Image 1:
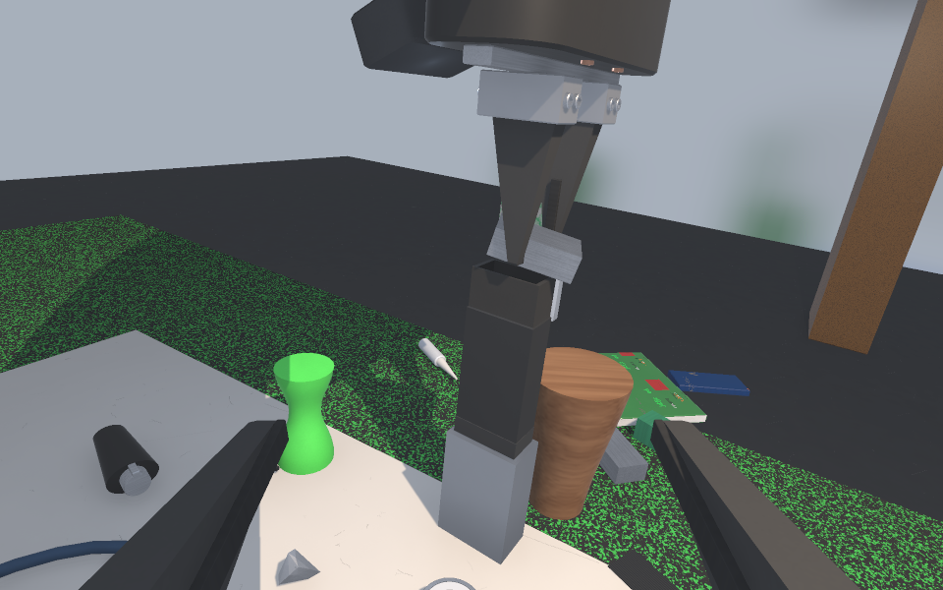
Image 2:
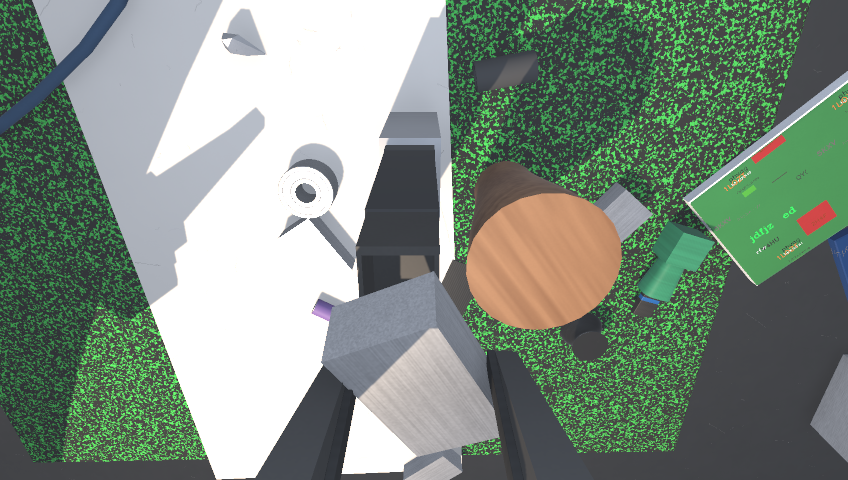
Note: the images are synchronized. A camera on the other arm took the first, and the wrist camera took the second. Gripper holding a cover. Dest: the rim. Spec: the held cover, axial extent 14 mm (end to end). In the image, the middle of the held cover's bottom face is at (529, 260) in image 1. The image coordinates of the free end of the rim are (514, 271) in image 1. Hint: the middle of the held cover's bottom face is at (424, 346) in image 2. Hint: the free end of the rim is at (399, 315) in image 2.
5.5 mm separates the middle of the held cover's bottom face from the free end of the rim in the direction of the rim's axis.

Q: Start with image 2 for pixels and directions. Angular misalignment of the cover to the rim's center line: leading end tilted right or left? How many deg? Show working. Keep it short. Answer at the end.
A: Leading end at (424, 346)
10 mm back along its center line: (425, 385)
If it were straight, that would be at (424, 377)
The difference has a component of 1.1 px right
At about 4.84 px/mm, that's 1.1 / 4.84 = 0.2 mm
Its tail end leans asin(0.2 / 10) = 1° that way, so its leading end points left
So: 1 degree left
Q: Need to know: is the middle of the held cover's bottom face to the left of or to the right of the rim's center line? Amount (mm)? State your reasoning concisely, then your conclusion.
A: Leading end at (424, 346), rim at (399, 315)
Gap along the axis ≈ 5.5 mm
Pushed straight on, it lands at (424, 331)
Its miss has a component of 25.4 px right
Scale that way ≈ 4.26 px/mm
Offset = 25.4 / 4.26 = 6.0 mm
So: 6.0 mm right
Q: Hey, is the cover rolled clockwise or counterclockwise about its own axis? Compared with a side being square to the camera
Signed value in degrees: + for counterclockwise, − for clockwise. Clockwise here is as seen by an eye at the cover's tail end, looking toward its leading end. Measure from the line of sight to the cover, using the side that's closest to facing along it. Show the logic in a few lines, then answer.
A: Across its leading end, its midline runs from (379, 359) to (472, 331)
Square to the camera, that would run from (373, 346) to (475, 345)
So it's rolled about 25° counterclockwise
So: 25
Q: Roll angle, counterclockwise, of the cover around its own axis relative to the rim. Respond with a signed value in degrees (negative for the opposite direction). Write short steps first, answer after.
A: Across its leading end, its midline runs from (379, 359) to (472, 331)
Matched to the rim, that would run from (373, 346) to (475, 345)
So it's rolled about 25° counterclockwise
So: 25
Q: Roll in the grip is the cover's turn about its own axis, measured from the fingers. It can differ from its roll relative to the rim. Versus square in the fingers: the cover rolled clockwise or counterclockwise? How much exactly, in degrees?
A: 25 degrees counterclockwise
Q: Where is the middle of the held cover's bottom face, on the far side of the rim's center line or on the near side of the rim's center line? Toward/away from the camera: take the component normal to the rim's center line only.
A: far side
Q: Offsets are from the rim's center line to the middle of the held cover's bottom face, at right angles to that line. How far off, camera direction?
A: 4.3 mm too far from the camera.
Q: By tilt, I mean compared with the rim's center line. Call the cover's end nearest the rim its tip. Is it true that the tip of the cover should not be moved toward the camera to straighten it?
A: Yes
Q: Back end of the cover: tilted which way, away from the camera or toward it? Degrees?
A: Away from the camera, 13°
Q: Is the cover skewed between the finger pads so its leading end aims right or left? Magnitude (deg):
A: 1 degree left
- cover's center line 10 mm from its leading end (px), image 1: (537, 241)
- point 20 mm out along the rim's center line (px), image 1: (519, 230)
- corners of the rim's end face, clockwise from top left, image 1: (472, 266), (492, 258), (556, 276), (539, 286)
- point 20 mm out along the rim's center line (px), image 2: (394, 375)
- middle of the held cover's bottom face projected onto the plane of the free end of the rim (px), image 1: (528, 271)
